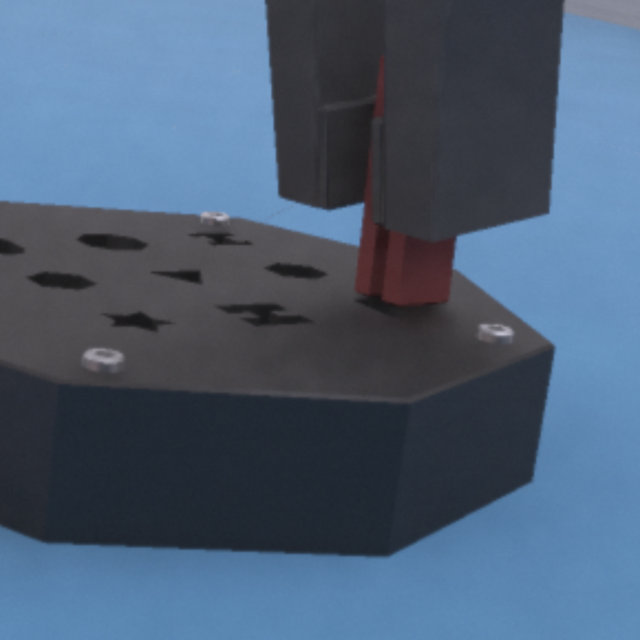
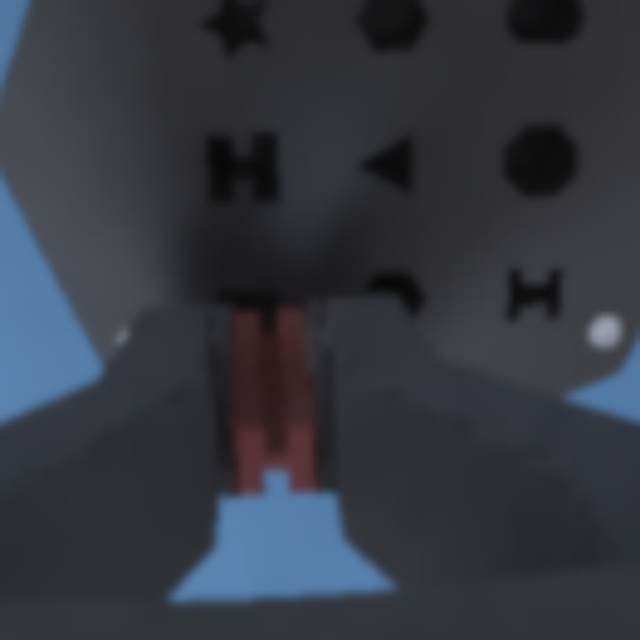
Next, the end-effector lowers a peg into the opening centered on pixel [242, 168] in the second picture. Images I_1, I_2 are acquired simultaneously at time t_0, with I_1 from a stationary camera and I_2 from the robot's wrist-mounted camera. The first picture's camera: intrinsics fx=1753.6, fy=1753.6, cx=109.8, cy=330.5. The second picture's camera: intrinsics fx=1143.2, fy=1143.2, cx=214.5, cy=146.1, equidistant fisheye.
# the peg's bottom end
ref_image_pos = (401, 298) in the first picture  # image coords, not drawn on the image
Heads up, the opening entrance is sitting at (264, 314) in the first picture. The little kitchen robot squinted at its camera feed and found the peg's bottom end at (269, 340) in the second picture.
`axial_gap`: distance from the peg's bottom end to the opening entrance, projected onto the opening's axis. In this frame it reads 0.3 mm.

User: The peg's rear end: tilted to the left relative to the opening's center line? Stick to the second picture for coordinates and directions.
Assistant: no

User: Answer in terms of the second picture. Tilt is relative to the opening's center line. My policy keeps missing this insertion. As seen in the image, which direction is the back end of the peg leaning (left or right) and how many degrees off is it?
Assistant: Right, 2 degrees

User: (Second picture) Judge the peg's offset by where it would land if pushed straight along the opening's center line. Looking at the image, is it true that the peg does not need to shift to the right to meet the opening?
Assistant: Yes

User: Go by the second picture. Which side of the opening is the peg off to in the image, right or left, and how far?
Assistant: Right, 5.4 mm

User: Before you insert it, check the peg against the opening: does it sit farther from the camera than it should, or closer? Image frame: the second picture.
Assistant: Farther

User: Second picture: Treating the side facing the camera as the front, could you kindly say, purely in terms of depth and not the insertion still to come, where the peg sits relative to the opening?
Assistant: Behind it

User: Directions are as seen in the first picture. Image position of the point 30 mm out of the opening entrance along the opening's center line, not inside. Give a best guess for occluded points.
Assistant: (293, 84)

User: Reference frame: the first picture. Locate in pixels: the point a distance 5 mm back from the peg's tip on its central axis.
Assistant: (405, 262)

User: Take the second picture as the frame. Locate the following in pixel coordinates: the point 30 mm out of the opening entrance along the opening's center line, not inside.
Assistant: (232, 249)

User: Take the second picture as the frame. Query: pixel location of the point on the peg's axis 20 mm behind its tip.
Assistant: (273, 408)

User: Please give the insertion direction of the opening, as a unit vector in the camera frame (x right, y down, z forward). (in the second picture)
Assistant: [0.06, -0.27, 0.96]

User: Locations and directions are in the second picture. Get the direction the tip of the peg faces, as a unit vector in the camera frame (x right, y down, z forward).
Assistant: [0.02, -0.27, 0.96]

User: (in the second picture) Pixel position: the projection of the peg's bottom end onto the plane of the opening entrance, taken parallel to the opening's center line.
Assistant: (269, 339)

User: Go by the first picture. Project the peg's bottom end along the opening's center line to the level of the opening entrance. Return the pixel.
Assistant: (400, 300)

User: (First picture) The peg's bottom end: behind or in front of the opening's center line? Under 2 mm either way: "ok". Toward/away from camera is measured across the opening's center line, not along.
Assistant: behind
